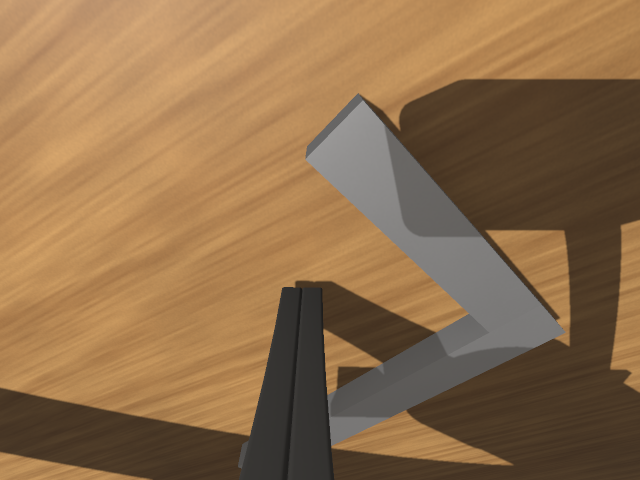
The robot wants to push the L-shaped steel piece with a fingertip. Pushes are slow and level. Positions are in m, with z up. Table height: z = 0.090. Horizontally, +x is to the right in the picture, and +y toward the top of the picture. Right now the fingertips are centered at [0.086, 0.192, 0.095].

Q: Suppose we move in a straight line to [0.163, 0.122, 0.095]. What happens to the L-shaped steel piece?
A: It slides along with almost no turn.

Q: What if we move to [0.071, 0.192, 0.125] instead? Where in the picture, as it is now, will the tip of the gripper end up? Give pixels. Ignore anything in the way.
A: [242, 382]

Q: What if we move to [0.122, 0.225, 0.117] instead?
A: [446, 266]

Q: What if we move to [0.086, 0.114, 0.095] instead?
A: [307, 420]
